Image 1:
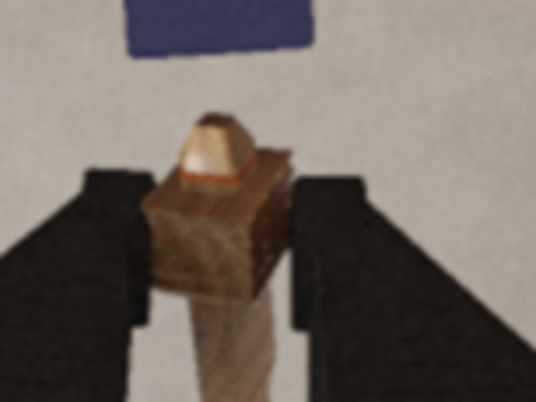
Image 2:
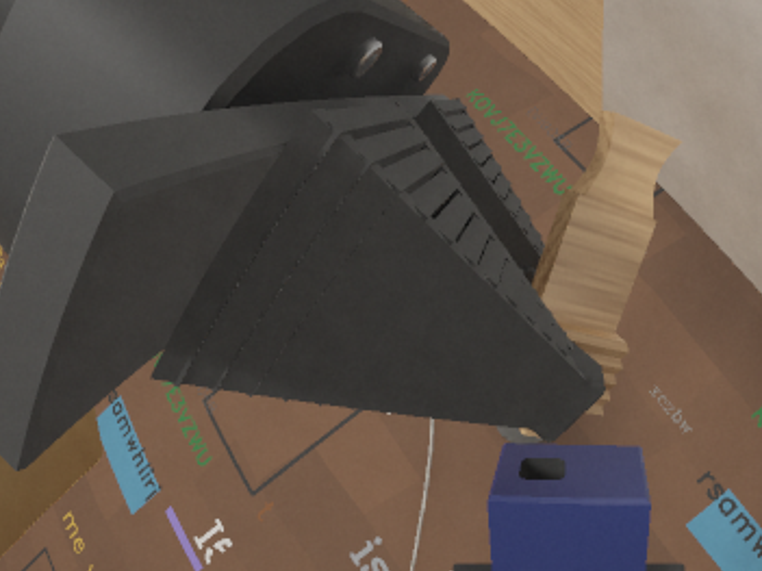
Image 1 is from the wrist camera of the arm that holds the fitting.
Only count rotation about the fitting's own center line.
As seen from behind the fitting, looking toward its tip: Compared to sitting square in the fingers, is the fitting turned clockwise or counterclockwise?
counterclockwise
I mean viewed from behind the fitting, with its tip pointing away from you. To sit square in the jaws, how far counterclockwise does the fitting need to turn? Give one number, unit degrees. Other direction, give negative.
-20
